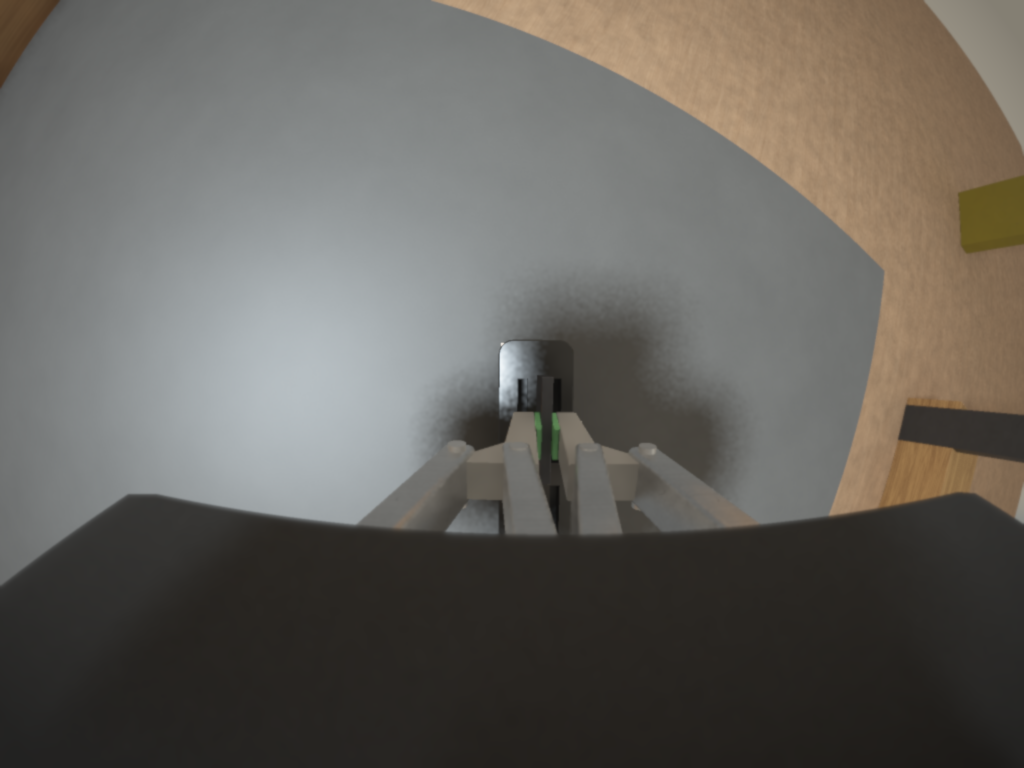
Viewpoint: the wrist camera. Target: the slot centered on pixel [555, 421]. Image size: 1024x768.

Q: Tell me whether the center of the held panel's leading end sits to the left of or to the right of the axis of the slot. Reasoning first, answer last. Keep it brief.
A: Leading end at (540, 417), slot at (555, 421)
Gap along the axis ≈ 2.6 mm
Pushed straight in, it lands at (540, 417)
Its miss has a component of 15.9 px to the left
Scale that way ≈ 2.5 px/mm
Offset = 15.9 / 2.5 = 6.4 mm
=> Left
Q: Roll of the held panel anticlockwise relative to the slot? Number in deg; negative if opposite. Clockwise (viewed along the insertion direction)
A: -1
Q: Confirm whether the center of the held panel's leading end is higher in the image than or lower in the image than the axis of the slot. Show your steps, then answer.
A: Leading end at (540, 417), slot at (555, 421)
Gap along the axis ≈ 2.6 mm
Pushed straight in, it lands at (540, 417)
Its miss has a component of 4.2 px toward the top of the picture
Scale that way ≈ 2.49 px/mm
Offset = 4.2 / 2.49 = 1.7 mm
=> Higher
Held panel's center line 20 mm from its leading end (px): (543, 424)
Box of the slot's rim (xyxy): [550, 378, 561, 463]
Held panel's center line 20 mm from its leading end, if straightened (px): (543, 424)
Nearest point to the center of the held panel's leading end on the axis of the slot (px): (556, 422)
